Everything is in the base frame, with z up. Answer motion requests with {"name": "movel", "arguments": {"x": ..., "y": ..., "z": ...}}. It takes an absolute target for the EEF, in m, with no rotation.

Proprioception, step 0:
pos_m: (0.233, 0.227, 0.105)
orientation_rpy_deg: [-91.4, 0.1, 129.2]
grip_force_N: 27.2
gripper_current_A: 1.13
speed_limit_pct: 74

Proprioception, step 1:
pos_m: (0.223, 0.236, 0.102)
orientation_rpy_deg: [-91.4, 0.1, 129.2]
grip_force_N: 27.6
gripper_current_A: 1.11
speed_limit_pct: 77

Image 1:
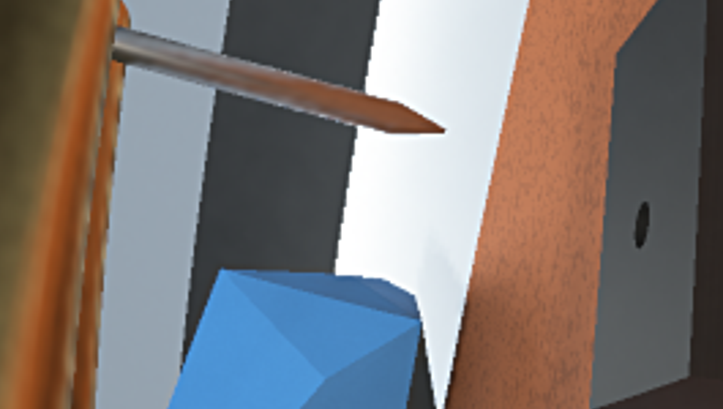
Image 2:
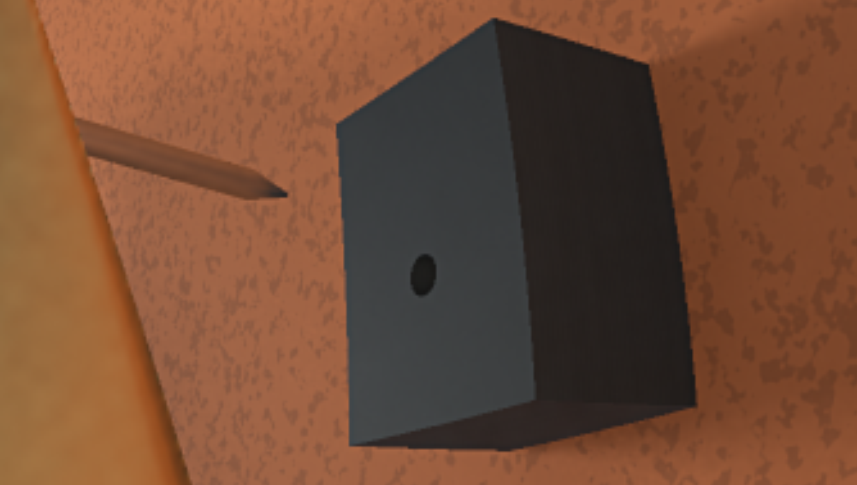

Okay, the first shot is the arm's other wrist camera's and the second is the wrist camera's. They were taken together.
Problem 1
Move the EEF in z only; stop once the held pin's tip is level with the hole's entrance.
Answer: {"name": "movel", "arguments": {"x": 0.223, "y": 0.236, "z": 0.090}}
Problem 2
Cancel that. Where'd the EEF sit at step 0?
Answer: (0.233, 0.227, 0.105)
